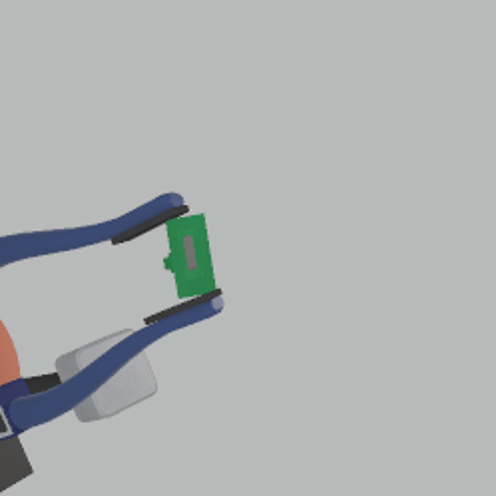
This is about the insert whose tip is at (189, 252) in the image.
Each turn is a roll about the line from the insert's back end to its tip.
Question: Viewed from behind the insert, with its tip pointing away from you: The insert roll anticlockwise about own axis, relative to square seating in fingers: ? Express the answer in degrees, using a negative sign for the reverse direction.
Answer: 13
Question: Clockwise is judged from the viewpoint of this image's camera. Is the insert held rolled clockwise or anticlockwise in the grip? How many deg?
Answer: 13° clockwise
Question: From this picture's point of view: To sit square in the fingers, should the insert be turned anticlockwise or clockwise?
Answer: anticlockwise
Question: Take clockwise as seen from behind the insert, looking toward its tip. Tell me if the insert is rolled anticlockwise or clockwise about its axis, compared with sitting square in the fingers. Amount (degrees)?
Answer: 13° anticlockwise
